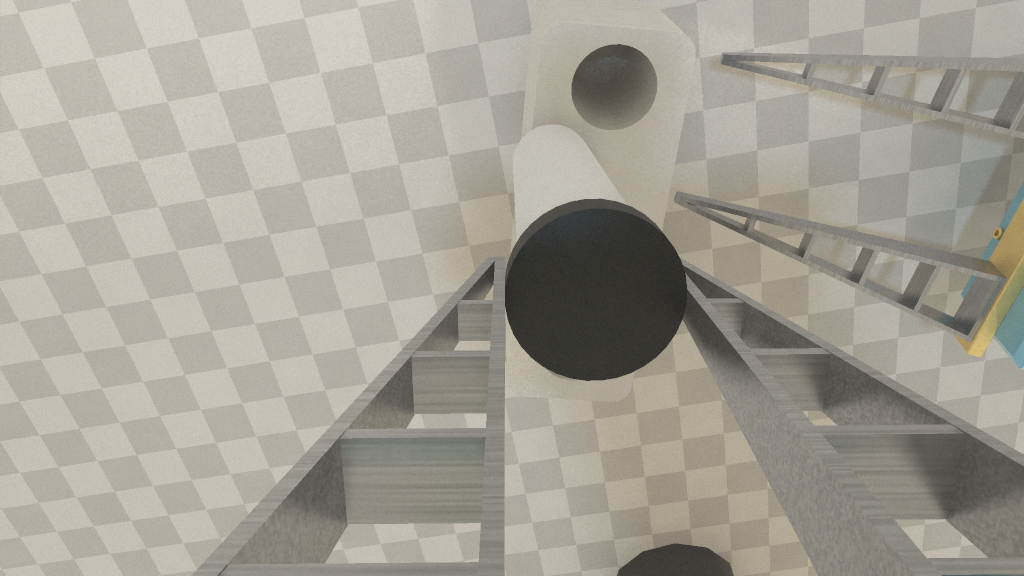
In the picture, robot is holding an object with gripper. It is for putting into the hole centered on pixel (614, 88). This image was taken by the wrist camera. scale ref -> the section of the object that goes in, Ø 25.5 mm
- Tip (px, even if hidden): x=551, y=163
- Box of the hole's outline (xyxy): [571, 44, 657, 130]
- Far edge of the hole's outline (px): x=625, y=127
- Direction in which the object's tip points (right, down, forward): [-0.01, -0.32, 0.95]
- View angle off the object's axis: 10 degrees
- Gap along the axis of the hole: 2.1 mm
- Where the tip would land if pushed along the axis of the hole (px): x=551, y=160
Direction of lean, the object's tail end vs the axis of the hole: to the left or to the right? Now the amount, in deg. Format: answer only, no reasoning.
3 degrees right
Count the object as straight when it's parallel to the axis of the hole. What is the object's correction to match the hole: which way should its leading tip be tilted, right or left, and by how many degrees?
Right, 3 degrees
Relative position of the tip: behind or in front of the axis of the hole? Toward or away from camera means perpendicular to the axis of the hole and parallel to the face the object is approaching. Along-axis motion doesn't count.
Behind
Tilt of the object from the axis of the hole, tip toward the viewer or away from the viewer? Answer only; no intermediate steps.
Away
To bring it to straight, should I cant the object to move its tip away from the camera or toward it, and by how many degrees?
Tip toward the camera, 10°
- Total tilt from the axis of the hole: 10 degrees
